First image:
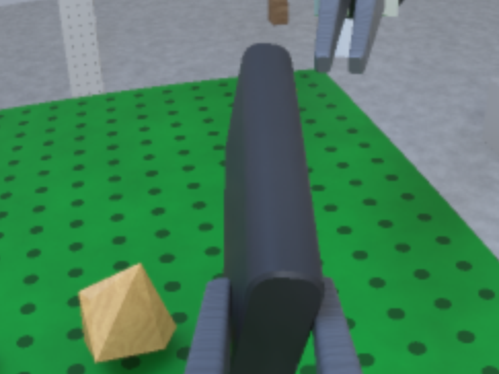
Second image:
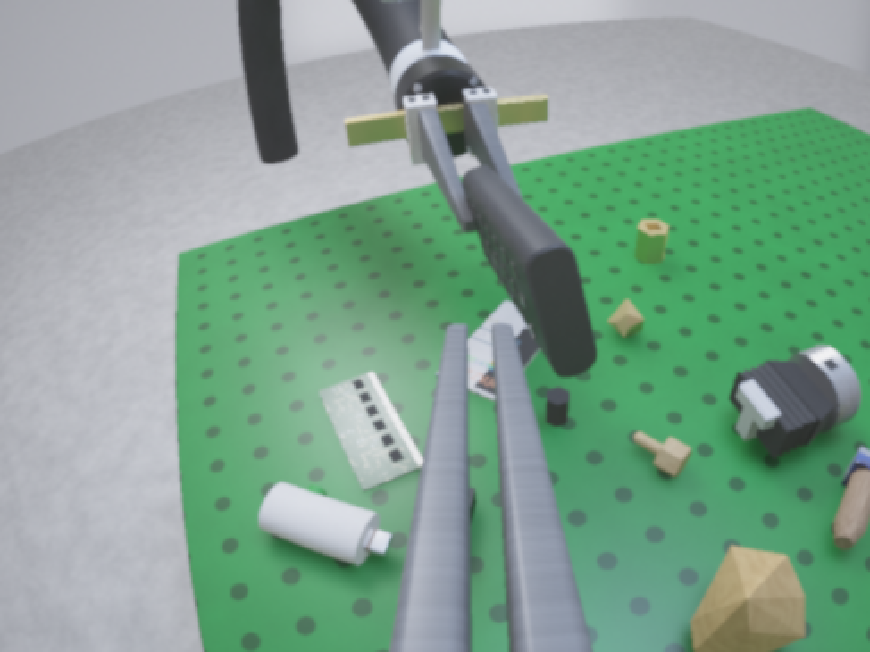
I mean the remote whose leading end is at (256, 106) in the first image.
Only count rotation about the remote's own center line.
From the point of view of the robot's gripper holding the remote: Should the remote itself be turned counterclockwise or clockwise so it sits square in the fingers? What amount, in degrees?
Counterclockwise, 12°
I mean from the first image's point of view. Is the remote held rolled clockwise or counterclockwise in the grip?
Clockwise
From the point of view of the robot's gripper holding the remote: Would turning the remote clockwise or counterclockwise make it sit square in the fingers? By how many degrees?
Counterclockwise, 12°
